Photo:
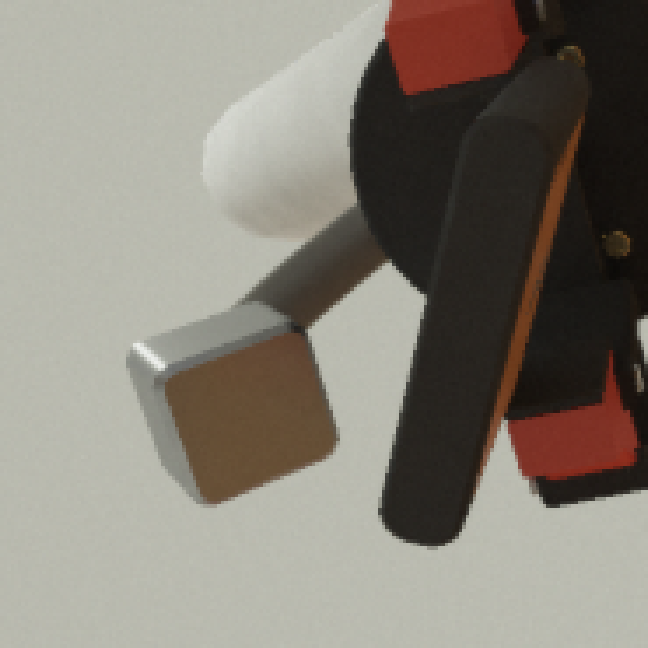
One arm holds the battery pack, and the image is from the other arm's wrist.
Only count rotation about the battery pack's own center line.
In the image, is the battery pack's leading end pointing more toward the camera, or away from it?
Toward
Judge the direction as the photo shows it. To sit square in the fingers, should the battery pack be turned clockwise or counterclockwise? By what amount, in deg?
28 degrees counterclockwise
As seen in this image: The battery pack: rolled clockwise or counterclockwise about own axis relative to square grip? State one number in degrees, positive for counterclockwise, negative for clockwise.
-28
